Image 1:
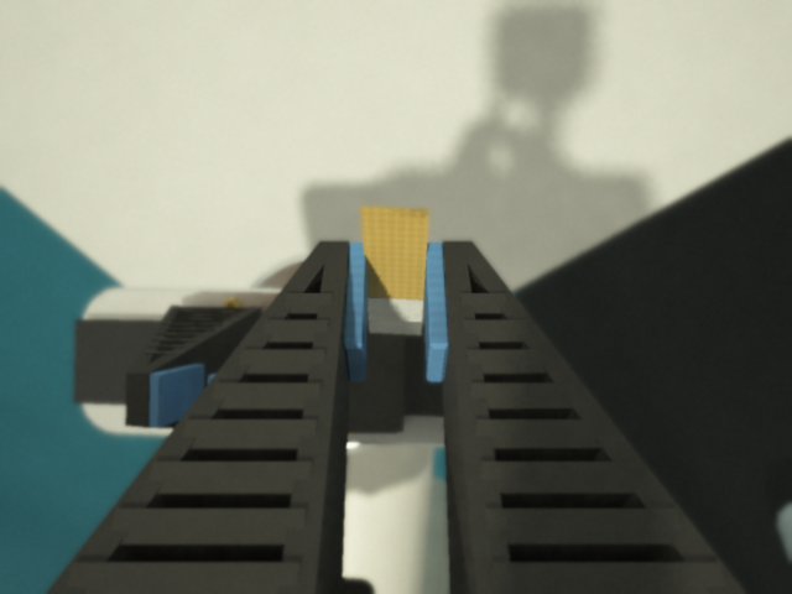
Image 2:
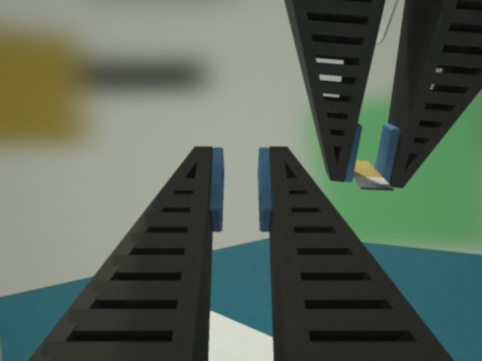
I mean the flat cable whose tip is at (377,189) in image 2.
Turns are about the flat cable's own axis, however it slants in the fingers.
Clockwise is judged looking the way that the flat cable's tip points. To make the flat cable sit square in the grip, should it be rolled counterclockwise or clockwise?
Counterclockwise
